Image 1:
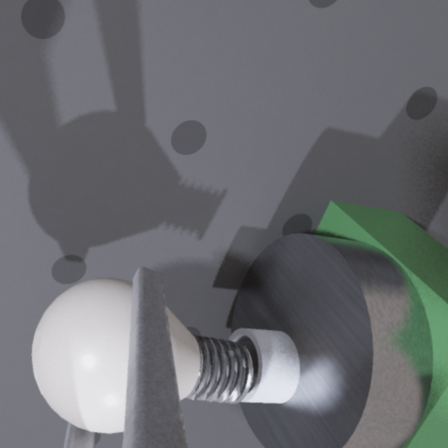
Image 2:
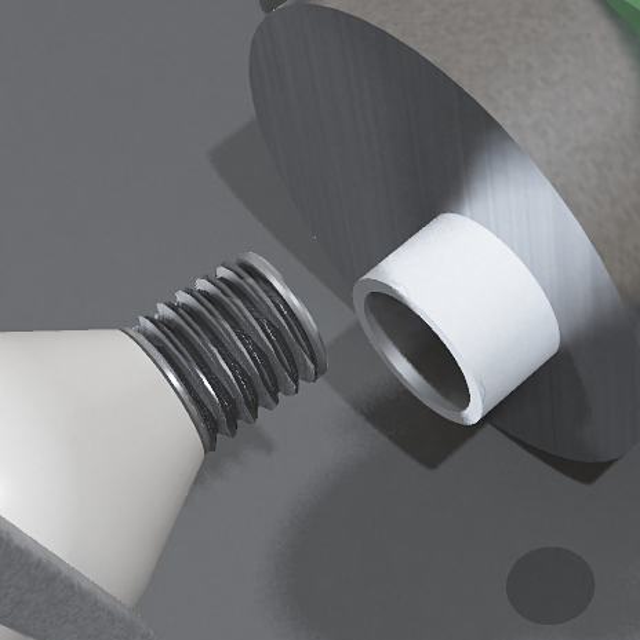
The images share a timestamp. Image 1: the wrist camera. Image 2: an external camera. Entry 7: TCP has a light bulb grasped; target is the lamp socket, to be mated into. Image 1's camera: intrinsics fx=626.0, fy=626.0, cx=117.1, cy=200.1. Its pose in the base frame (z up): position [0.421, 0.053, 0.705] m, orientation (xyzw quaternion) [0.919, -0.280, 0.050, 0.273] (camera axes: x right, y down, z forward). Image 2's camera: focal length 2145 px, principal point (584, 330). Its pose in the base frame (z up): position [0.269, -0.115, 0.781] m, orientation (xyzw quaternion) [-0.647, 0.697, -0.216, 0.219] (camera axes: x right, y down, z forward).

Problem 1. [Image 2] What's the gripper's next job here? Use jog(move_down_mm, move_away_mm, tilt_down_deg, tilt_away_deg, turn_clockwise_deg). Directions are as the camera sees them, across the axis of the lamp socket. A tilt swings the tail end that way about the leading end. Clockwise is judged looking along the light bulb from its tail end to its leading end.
jog(13.0, 6.7, 5, -3, 0)
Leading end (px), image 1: (235, 373)
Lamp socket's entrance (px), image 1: (241, 364)
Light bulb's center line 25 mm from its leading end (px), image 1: (155, 360)
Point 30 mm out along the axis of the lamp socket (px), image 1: (151, 359)
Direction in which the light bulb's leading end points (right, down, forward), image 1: [0.89, 0.23, 0.39]
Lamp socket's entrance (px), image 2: (416, 352)
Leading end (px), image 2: (285, 311)
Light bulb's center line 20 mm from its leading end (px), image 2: (134, 410)
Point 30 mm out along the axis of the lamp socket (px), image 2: (221, 516)
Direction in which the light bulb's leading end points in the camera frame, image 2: [0.76, -0.54, 0.36]
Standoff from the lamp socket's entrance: 11 mm
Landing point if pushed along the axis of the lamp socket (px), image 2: (359, 251)
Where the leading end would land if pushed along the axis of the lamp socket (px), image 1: (270, 374)
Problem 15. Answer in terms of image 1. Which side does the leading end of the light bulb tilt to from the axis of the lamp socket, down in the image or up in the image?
Down
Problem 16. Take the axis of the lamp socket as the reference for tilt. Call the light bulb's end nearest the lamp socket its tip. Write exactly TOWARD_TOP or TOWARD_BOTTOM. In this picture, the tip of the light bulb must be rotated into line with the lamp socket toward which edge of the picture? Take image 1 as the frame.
TOWARD_TOP
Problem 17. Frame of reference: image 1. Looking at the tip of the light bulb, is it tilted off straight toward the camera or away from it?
Away
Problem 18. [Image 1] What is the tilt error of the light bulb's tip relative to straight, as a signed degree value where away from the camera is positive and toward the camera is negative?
+4.1°
